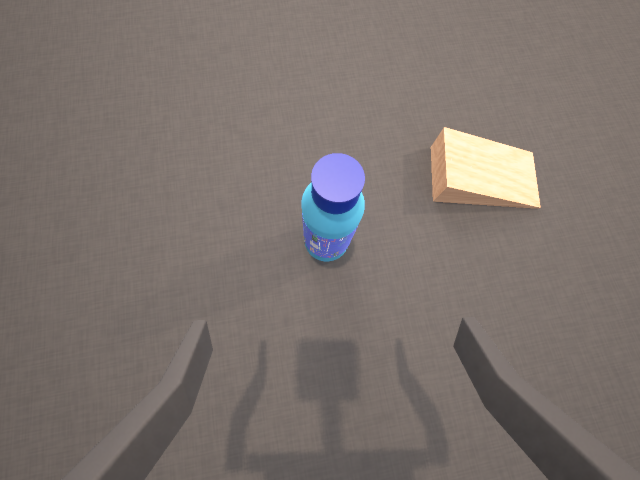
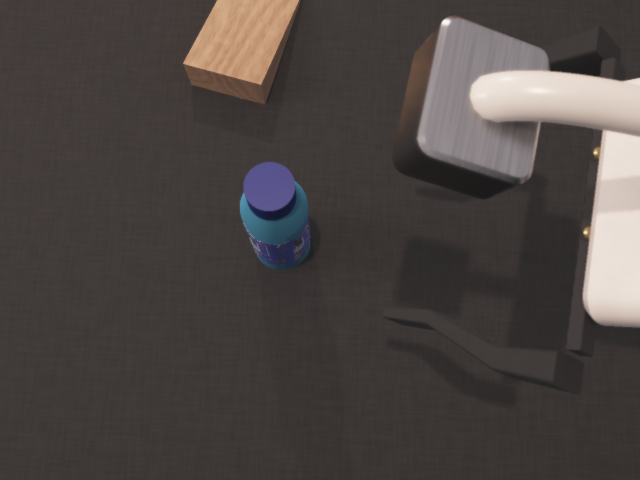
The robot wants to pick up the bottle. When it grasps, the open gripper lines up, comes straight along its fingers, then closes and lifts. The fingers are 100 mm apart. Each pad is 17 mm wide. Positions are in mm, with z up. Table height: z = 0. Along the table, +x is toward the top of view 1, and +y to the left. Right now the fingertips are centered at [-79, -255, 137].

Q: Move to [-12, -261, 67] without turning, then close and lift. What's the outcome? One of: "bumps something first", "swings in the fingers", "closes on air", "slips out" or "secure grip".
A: secure grip
